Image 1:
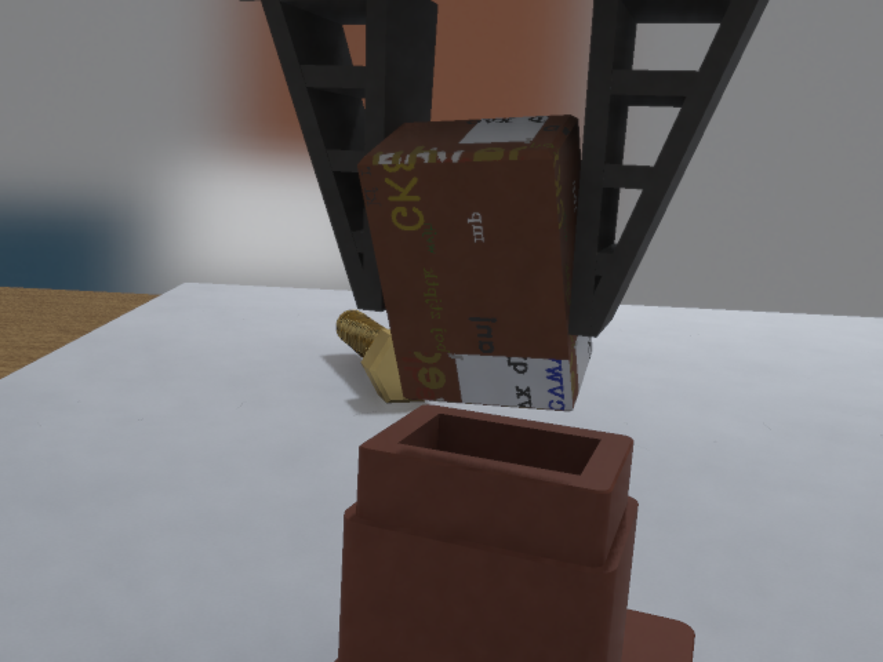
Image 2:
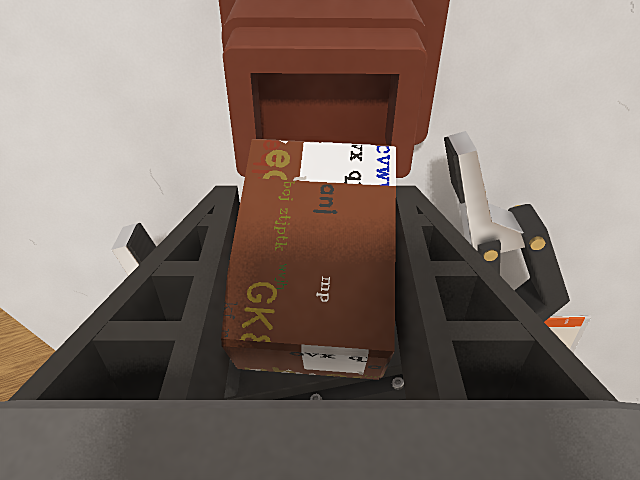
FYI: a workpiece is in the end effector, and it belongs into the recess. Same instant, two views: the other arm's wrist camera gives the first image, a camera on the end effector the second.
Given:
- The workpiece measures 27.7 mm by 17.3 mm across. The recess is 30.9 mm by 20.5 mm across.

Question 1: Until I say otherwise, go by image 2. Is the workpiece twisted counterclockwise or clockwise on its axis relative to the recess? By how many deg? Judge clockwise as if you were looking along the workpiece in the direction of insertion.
0°
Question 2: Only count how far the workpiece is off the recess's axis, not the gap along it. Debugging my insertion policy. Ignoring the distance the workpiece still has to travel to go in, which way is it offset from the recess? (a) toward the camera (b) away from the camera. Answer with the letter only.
b
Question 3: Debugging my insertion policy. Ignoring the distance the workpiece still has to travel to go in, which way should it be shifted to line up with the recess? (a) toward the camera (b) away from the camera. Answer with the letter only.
a
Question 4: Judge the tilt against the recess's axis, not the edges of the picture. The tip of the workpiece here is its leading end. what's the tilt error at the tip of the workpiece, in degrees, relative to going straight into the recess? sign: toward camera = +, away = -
+22°
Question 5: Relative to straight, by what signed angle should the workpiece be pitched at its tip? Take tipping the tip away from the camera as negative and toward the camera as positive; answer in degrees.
-22°
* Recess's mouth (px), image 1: [502, 441]
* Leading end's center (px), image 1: [500, 378]
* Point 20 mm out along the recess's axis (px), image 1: [511, 327]
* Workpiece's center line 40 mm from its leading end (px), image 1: [470, 143]
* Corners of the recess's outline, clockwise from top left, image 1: [397, 443], [439, 413], [601, 439], [580, 475]
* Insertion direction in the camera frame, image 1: [-0.06, 0.98, 0.18]
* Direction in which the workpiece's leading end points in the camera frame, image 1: [0.14, 0.86, 0.49]
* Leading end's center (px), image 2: [324, 166]
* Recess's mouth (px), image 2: [324, 119]
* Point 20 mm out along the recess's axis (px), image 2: [325, 167]
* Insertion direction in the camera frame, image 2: [0.00, -0.65, 0.76]
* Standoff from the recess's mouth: 12.2 mm
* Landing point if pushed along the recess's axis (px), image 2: [323, 137]
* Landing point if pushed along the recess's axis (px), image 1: [494, 448]
